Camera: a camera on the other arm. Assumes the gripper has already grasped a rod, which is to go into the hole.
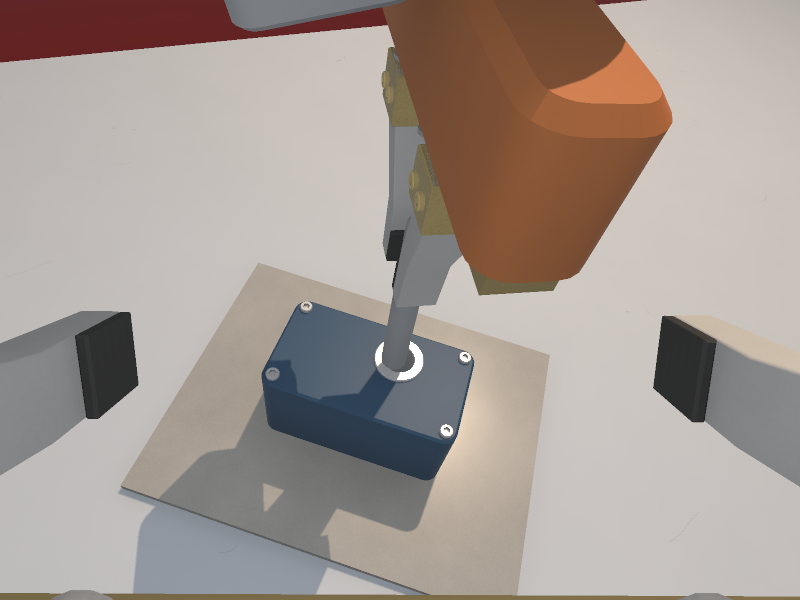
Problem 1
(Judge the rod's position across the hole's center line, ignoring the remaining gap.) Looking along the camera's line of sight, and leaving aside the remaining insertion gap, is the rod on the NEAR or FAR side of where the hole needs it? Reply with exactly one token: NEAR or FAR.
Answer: NEAR
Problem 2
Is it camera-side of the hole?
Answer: Yes.
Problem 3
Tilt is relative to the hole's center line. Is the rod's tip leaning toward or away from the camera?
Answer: It's leaning toward the camera.
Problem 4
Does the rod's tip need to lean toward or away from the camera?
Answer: It needs to lean away from the camera.
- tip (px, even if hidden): x=393, y=360
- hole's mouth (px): x=399, y=358
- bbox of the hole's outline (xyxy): [384, 345, 414, 371]
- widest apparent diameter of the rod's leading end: 19 px
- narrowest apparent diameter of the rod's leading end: 16 px
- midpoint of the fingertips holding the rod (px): x=408, y=272
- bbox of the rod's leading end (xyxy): [383, 352, 402, 368]
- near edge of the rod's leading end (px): x=391, y=368
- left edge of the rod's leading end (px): x=383, y=357
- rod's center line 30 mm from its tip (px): x=401, y=321
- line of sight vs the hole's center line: 32°
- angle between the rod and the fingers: 2°
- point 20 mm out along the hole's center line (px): x=405, y=335
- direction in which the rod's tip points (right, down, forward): [-0.13, 0.63, 0.77]
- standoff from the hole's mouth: 5 mm
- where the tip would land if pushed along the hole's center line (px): x=391, y=365
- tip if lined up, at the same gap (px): x=400, y=352
